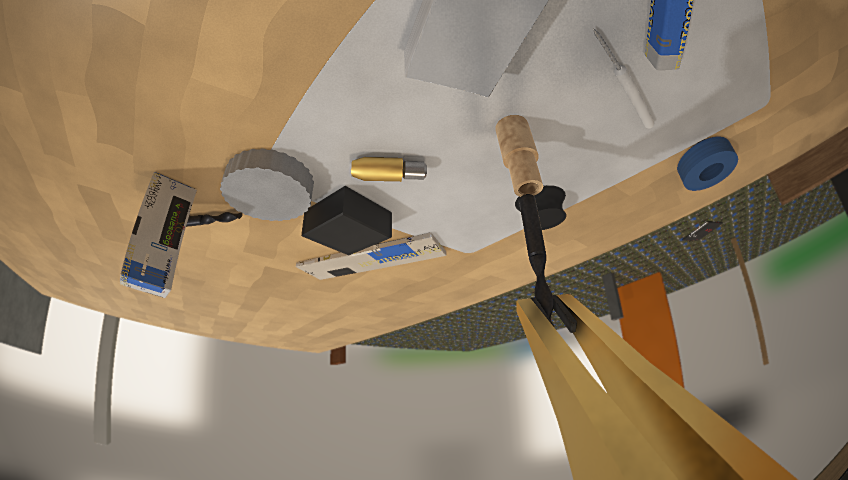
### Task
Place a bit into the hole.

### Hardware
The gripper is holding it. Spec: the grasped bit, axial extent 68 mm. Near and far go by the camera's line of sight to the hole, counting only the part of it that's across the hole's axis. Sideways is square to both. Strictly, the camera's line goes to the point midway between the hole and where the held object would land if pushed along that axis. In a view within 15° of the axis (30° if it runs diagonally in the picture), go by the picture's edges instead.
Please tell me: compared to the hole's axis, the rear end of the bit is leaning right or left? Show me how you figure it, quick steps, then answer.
Leading end at (526, 197)
50 mm back along its center line: (544, 298)
If it were straight, that would be at (547, 298)
The difference has a component of 3.1 px left
At about 2.34 px/mm, that's 3.1 / 2.34 = 1.3 mm
Its rear end leans asin(1.3 / 50) = 1° that way, so its leading end points right
So: Left

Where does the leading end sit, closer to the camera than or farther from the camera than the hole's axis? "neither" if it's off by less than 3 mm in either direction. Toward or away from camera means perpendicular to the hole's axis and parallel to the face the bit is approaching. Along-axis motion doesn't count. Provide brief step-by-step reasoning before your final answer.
Leading end at (526, 197), hole at (528, 189)
Gap along the axis ≈ 1.4 mm
Pushed straight in, it lands at (526, 195)
Its miss has a component of 5.6 px farther from the camera
Scale that way ≈ 1.11 px/mm
Offset = 5.6 / 1.11 = 5.0 mm
So: Farther
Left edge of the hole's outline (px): (519, 191)
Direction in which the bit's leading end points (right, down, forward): [-0.03, -0.90, 0.43]
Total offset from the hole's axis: 5.4 mm
